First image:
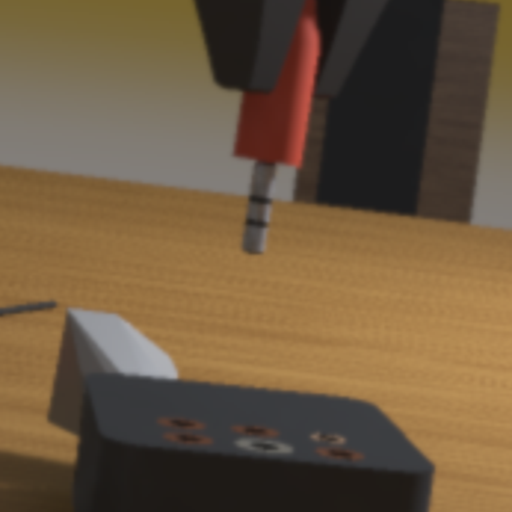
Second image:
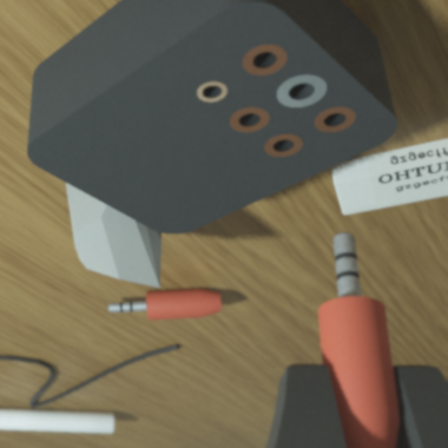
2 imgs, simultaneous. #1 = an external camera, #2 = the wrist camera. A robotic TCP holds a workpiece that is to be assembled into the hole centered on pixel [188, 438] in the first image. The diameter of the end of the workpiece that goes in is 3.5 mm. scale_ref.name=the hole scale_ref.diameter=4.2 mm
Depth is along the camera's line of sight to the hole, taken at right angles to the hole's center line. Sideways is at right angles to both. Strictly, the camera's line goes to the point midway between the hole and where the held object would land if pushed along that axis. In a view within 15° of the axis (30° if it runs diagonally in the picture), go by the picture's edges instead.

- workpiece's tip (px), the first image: (251, 253)
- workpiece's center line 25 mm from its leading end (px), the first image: (277, 88)
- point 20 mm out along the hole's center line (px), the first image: (204, 309)
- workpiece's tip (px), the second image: (343, 235)
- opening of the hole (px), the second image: (334, 119)
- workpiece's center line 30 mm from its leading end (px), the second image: (361, 405)
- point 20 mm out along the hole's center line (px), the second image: (350, 205)
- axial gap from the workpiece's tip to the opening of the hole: 29.3 mm
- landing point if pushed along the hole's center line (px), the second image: (321, 103)
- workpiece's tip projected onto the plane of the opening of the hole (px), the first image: (228, 443)

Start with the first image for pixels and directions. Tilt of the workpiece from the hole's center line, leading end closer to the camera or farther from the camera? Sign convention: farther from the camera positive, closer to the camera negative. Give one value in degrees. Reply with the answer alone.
-3

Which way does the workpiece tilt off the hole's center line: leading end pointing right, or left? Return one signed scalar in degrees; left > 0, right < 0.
2

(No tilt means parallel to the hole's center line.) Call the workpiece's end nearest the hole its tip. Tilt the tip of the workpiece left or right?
Right

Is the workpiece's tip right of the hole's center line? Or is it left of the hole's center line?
right

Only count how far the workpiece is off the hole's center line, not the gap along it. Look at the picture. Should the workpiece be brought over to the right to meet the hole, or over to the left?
left
